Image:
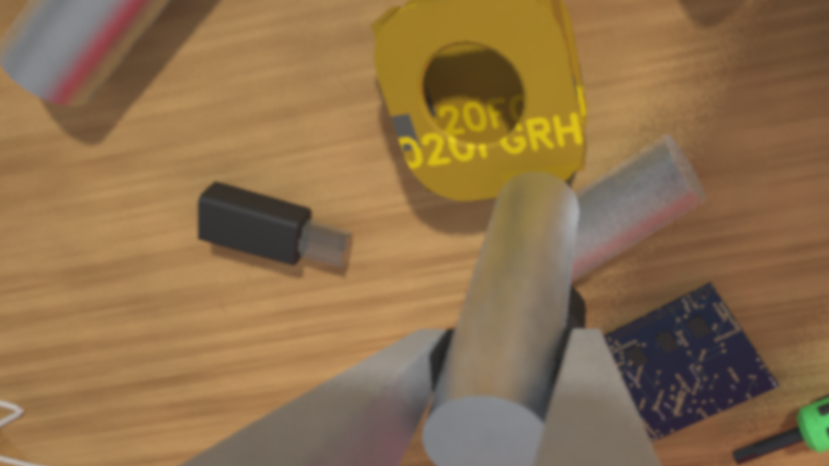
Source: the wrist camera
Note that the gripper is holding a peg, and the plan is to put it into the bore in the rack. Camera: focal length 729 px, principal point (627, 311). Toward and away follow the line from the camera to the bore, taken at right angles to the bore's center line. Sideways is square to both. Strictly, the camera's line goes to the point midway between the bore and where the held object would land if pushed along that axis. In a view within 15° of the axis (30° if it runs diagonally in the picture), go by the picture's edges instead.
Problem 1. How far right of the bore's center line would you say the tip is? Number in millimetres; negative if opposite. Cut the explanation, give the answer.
27.7
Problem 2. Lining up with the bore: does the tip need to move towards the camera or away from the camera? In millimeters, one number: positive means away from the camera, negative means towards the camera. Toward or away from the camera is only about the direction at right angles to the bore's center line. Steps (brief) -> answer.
Tip at (537, 209), bore at (472, 97)
Gap along the axis ≈ 8.5 mm
Pushed straight in, it lands at (540, 196)
Its miss has a component of 68.8 px away from the camera
Scale that way ≈ 3.1 px/mm
Offset = 68.8 / 3.1 = 22.2 mm
So: -22.2
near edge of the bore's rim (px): (486, 49)
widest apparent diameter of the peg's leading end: 83 px
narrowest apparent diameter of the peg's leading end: 72 px
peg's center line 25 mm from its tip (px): (528, 252)
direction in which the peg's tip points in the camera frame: [0.00, -0.58, 0.82]
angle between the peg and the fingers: 17°
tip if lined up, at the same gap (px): (467, 108)
